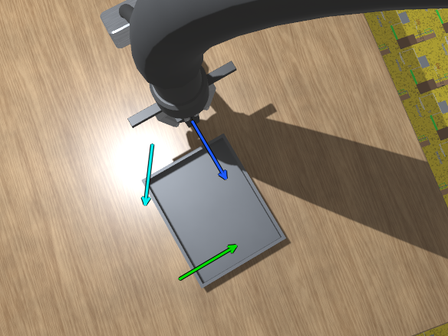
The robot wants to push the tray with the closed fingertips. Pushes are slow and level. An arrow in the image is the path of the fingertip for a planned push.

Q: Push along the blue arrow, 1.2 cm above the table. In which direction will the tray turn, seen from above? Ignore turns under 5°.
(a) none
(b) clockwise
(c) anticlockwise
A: b
